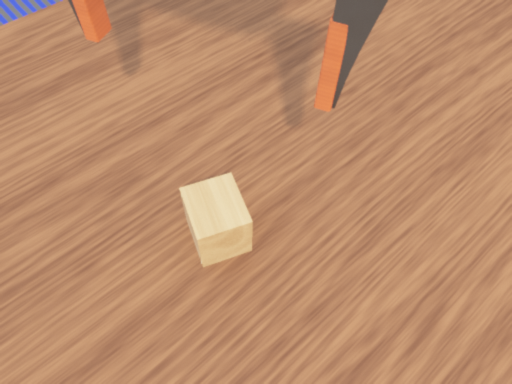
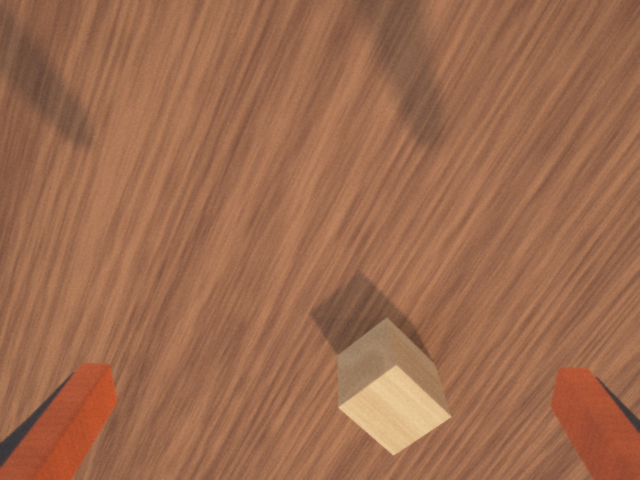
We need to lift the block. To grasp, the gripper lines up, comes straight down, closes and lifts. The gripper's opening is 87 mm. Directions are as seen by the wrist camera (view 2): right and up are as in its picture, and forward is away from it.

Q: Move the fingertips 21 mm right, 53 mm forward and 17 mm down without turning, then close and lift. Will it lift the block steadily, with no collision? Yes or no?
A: Yes
